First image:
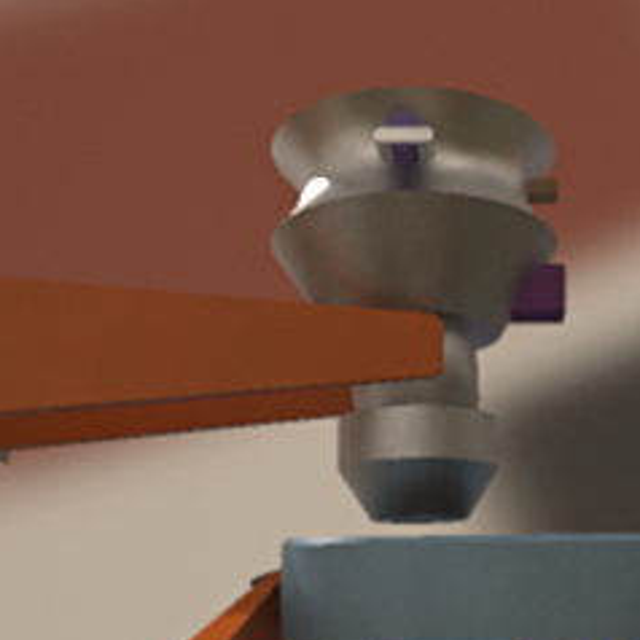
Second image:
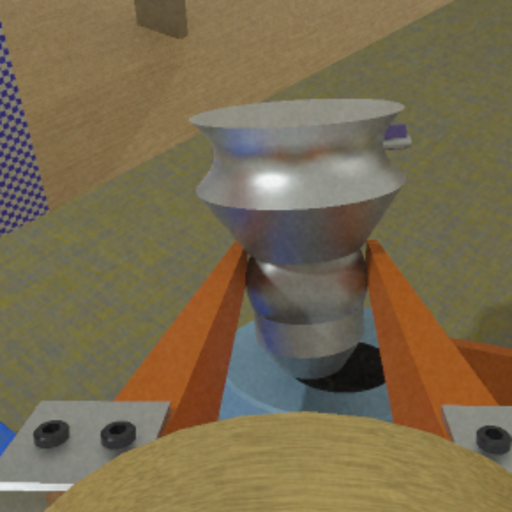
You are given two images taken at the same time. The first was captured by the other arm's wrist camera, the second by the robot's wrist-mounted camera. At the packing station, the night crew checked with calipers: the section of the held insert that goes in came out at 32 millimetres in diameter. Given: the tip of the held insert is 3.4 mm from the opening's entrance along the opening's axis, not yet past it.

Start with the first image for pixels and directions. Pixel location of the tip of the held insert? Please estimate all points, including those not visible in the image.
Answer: [419, 519]
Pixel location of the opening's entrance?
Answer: [444, 536]
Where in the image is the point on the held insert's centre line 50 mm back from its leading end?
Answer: [416, 275]
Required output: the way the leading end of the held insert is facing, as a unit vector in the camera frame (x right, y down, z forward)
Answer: [0.02, 0.99, -0.13]
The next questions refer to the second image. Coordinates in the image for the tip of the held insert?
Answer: [311, 361]
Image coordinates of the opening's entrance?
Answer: [340, 364]
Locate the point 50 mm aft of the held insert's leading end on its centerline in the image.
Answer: [301, 199]
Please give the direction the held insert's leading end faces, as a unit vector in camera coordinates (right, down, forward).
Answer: [0.06, 0.97, 0.22]
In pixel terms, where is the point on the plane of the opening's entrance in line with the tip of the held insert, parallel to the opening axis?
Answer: [311, 372]
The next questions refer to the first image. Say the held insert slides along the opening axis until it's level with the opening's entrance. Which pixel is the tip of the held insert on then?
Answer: [419, 537]
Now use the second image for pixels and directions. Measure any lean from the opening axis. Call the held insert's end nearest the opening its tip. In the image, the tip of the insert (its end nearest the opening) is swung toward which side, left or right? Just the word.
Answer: right
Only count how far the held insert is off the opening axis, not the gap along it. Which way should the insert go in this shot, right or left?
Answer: It should go right.
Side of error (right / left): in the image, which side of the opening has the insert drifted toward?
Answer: Left
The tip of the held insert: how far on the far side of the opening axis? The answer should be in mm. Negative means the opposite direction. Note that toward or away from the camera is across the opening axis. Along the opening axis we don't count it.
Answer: -5.6
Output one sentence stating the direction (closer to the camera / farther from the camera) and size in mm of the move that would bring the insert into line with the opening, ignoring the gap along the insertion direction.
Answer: Move it 5.6 mm farther from the camera.
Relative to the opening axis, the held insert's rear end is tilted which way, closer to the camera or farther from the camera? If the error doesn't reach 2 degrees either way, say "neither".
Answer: neither
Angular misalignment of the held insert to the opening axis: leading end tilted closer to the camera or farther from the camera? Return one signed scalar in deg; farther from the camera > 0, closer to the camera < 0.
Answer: 0.7
